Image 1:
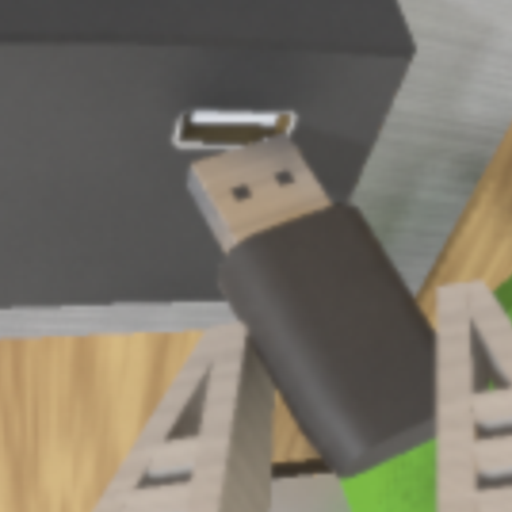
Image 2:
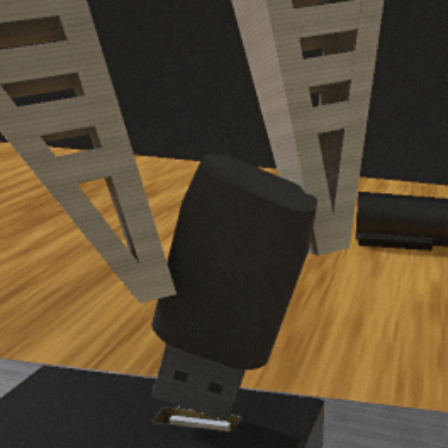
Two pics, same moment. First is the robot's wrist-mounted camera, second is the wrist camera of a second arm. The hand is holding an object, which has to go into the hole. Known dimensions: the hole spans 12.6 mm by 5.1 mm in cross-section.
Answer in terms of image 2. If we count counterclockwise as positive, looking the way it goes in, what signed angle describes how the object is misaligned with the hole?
6.6°
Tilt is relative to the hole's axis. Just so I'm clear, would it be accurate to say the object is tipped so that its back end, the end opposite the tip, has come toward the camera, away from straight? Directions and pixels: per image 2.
Yes
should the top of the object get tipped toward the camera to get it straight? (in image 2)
no
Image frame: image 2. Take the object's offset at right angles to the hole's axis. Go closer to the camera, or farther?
Farther.
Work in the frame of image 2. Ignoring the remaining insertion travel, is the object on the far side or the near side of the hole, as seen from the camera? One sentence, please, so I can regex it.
It is on the near side.
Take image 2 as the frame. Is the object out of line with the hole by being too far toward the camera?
Yes
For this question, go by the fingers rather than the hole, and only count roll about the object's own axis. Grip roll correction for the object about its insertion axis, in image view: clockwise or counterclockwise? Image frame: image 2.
counterclockwise
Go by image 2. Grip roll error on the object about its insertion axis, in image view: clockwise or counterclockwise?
clockwise
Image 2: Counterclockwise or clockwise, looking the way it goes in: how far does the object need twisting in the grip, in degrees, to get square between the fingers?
counterclockwise, 31.2 degrees
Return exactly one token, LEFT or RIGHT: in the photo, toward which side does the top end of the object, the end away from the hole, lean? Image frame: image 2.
RIGHT
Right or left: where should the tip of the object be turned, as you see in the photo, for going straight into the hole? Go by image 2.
right
